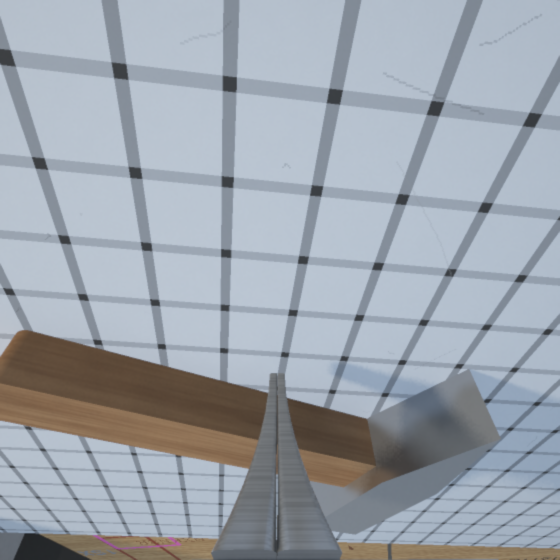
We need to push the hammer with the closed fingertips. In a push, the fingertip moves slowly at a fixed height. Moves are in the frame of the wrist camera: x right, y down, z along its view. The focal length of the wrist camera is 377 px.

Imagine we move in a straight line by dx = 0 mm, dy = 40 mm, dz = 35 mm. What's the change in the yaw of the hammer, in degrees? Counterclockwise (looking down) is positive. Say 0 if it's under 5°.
22
